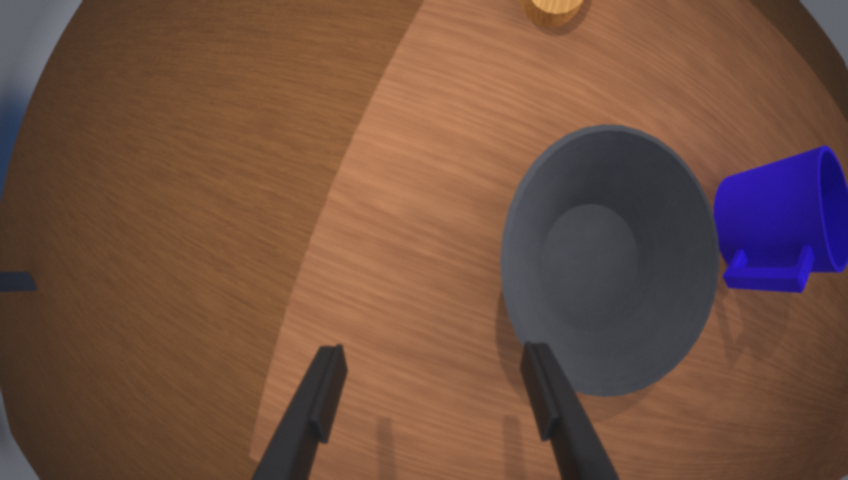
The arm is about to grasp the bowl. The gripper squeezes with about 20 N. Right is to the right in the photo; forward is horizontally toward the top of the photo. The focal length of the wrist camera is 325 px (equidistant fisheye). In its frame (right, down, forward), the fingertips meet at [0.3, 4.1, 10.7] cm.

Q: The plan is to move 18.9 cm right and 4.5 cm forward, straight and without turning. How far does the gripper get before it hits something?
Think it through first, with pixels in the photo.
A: Path of the gripper's tip: [433, 359] to [772, 231]
Height above the table: 7.8 cm to 7.8 cm
After 18.9 cm, a finger hits the mug at [807, 251].
Answer: About 18.9 cm
